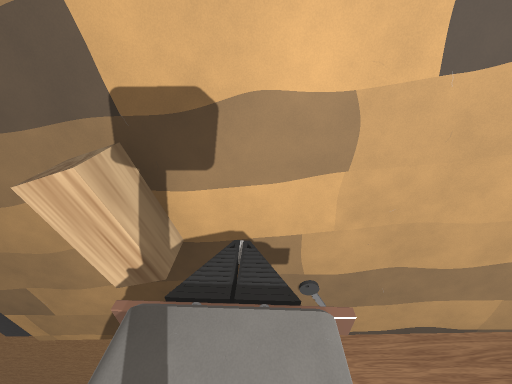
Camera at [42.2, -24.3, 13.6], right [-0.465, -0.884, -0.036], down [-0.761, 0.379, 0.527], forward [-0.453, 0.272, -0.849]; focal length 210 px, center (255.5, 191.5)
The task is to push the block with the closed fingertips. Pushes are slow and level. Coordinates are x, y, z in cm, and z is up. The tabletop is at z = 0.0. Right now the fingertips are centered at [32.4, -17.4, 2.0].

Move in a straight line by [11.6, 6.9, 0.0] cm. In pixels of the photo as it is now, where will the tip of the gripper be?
[48, 154]

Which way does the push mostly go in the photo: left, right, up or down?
left

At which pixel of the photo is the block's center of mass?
[117, 220]

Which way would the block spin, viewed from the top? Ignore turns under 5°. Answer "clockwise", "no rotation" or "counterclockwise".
counterclockwise

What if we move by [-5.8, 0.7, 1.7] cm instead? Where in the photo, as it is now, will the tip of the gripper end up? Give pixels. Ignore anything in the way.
[267, 305]

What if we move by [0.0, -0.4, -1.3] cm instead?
[247, 229]

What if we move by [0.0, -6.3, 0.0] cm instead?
[322, 214]
